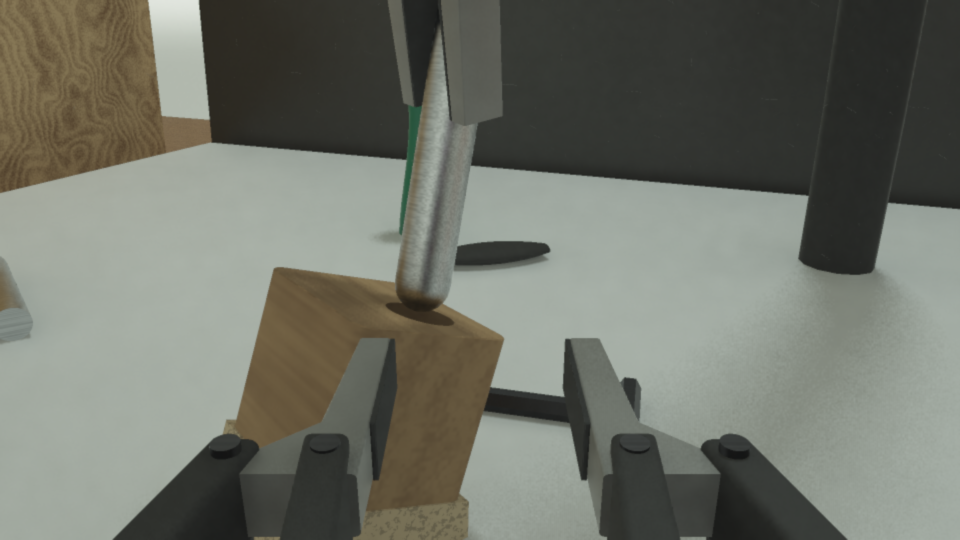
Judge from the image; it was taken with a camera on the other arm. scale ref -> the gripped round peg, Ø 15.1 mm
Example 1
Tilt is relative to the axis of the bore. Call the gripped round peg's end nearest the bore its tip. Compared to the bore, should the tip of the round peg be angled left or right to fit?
Left.
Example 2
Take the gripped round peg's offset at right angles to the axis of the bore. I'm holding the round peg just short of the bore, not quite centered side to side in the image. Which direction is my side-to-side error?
Leftward.
